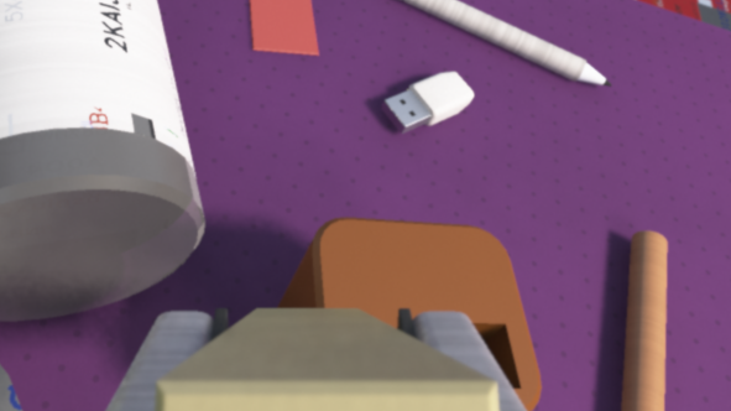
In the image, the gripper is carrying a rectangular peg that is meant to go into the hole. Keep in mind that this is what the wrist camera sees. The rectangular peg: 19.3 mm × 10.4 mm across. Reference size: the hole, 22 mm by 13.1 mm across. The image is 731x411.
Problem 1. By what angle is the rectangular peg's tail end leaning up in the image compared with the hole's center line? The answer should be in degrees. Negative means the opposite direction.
-24.6

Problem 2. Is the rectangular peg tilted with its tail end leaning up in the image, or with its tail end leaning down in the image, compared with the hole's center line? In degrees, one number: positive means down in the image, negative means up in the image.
24.6

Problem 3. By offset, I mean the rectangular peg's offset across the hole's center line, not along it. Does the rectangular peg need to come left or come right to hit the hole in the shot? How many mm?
Right, 34.3 mm

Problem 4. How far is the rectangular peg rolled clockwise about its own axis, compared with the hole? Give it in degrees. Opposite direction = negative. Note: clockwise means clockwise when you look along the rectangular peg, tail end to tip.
0.3
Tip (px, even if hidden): [307, 337]
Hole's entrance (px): [464, 354]
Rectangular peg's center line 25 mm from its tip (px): [309, 349]
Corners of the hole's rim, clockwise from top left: [408, 320], [505, 324], [521, 388], [419, 387]
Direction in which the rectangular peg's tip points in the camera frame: [0.00, 0.29, 0.96]
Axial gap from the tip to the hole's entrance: 0.0054 m
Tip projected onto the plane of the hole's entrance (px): [300, 347]
